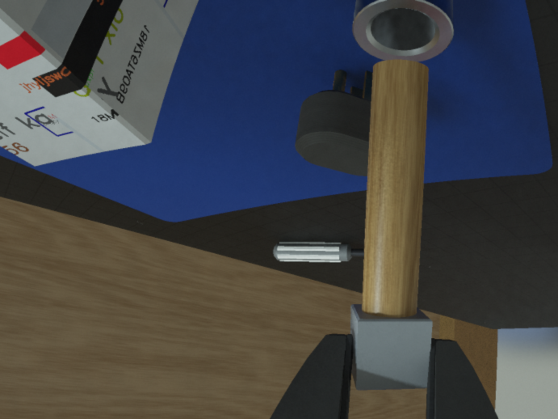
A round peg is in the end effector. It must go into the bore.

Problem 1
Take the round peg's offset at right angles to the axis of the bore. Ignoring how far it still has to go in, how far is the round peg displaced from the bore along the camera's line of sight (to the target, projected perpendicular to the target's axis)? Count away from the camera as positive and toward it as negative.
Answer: +3 mm

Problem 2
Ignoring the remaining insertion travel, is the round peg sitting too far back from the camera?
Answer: Yes.

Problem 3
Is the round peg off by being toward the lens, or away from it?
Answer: Away from the lens, 3 mm.

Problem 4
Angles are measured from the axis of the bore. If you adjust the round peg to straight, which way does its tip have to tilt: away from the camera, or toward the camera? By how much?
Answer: Away from the camera, 21 degrees

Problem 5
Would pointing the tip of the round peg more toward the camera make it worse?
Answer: Yes

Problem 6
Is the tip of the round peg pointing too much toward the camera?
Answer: Yes
